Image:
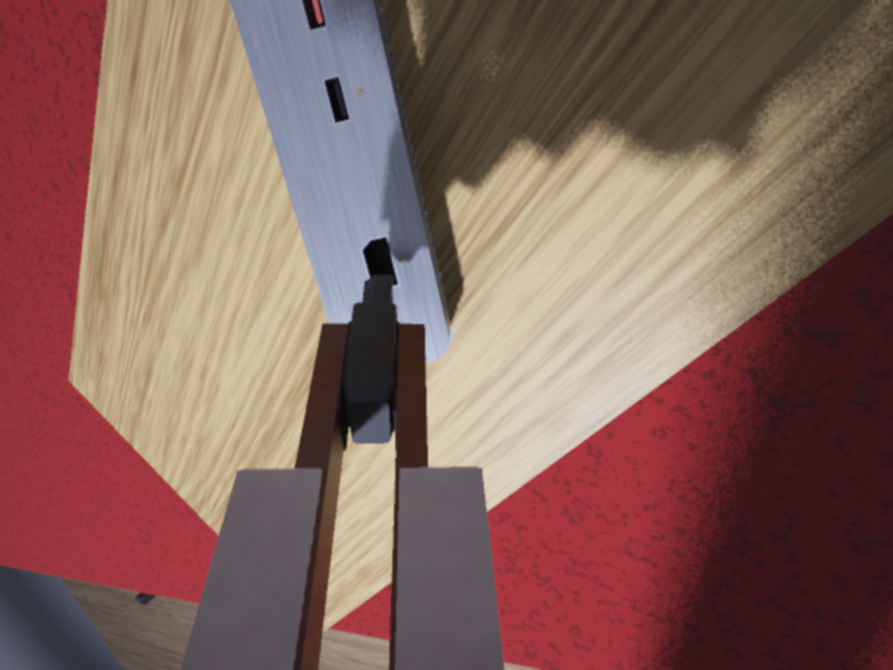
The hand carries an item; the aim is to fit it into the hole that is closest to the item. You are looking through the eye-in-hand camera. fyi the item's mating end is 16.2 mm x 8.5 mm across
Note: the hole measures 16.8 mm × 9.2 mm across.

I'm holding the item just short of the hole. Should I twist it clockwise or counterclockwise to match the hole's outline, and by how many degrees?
Counterclockwise, 15 degrees.
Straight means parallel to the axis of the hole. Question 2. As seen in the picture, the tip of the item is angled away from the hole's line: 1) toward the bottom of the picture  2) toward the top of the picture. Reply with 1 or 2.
2
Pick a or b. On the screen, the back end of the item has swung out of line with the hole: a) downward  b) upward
a
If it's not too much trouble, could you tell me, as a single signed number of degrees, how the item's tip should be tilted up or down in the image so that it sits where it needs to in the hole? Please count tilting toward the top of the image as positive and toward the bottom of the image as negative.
-26°
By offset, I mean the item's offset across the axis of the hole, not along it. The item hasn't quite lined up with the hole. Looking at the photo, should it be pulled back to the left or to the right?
It should be pulled back to the left.
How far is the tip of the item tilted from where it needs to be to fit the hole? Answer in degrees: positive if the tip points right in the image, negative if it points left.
-4°
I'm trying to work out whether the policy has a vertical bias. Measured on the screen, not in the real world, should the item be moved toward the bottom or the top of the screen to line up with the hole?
Top
